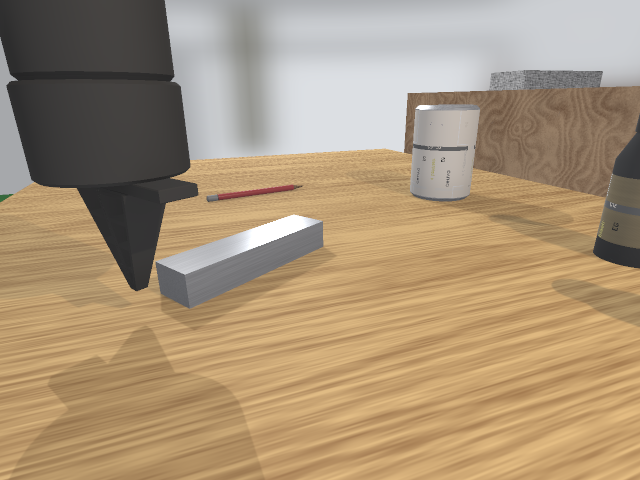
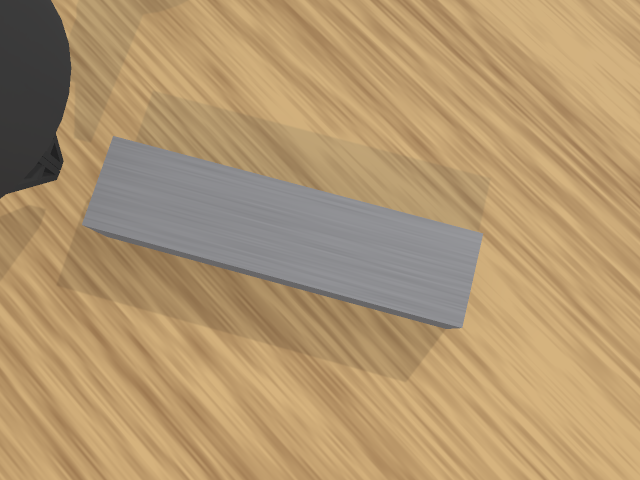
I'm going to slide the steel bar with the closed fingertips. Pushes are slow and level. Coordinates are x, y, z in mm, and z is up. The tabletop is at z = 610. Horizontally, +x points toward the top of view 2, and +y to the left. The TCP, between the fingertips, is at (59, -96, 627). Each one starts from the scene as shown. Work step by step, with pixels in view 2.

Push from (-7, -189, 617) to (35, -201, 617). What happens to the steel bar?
Center of mass: (284, 235)
Path: (314, 358) to (346, 239)
Looking along the push, its line passes 22 mm right of the center of mass.
Pushing on the right turns it counterclockwise.
Answer: It slides, and turns counterclockwise by about 25° (seen from above).

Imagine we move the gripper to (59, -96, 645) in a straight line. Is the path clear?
Path of the gripper's tip: (51, 168) to (24, 151)
Height above the table: 17 mm to 35 mm
Nothing is in the way.
Answer: Yes.

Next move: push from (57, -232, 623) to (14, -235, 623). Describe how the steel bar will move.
Center of mass: (284, 235)
Path: (434, 177) to (447, 295)
Looking along the push, its line passes 55 mm left of the center of mass.
Pushing on the left turns it clockwise.
Answer: It slides, and turns clockwise by about 20° (seen from above).

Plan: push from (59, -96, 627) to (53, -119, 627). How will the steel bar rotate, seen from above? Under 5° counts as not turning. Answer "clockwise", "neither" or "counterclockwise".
Center of mass: (284, 235)
Path: (51, 168) to (116, 185)
Looking along the push, its line passes 1 mm left of the center of mass.
That leaves almost no lever to turn it.
Answer: neither

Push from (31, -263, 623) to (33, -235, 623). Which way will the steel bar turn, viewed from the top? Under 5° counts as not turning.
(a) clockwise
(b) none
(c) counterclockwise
Center of mass: (284, 235)
Path: (523, 247) to (442, 242)
Looking along the push, its line passes 1 mm right of the center of mass.
That leaves almost no lever to turn it.
Answer: b

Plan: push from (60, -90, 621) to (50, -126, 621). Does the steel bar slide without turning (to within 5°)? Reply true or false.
Center of mass: (284, 235)
Path: (44, 171) to (141, 197)
The line of the push goes through the center of mass.
That leaves almost no lever to turn it.
Answer: true
